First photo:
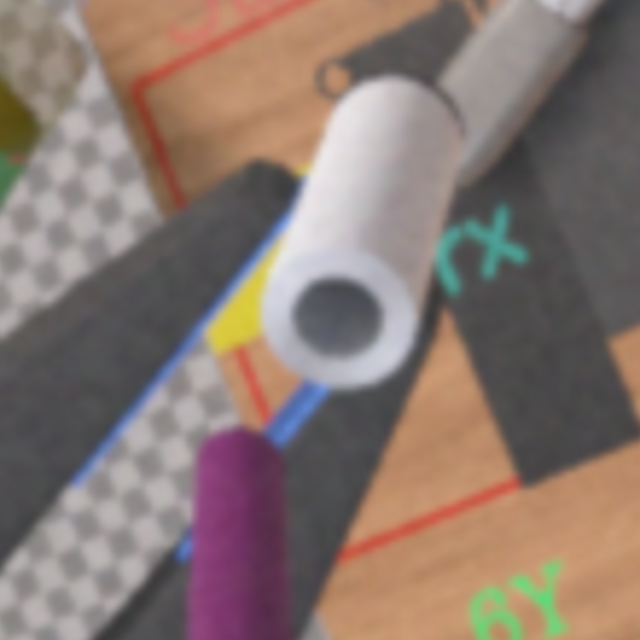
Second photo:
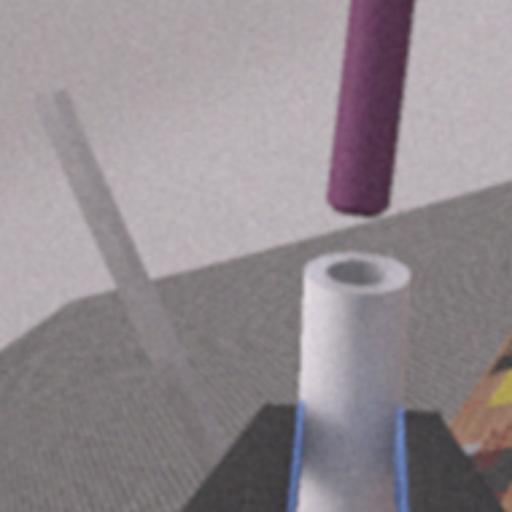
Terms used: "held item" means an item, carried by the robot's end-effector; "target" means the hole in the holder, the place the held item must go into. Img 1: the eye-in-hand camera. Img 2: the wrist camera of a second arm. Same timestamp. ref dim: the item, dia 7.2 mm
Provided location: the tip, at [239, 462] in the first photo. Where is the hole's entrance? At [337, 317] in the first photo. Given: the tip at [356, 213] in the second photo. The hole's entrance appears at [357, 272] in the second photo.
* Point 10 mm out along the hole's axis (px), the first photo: [319, 372]
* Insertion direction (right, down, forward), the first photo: [0.16, -0.31, 0.94]
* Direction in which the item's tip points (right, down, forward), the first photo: [-0.02, -0.20, 0.98]
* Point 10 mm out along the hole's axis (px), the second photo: [361, 195]
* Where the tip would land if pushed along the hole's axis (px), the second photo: [351, 307]
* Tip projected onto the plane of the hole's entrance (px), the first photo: [263, 396]

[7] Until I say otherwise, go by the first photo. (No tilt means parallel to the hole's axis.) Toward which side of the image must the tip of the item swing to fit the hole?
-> Right

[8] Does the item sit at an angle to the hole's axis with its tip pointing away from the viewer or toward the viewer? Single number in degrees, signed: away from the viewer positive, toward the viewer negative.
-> 10

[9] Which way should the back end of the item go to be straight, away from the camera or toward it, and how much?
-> Away from the camera, 10 degrees.

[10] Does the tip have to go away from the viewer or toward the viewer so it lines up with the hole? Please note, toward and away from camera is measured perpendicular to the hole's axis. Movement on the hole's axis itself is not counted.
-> Toward

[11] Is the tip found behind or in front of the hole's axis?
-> Behind
